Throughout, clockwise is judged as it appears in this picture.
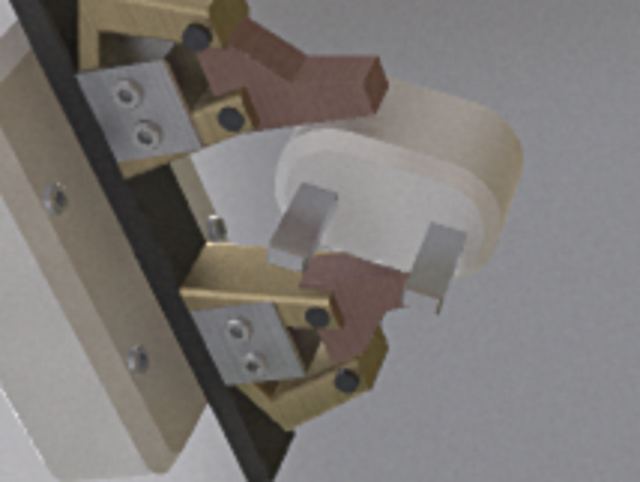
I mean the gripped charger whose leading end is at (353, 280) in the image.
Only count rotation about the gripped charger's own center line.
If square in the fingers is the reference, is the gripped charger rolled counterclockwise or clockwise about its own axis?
Clockwise
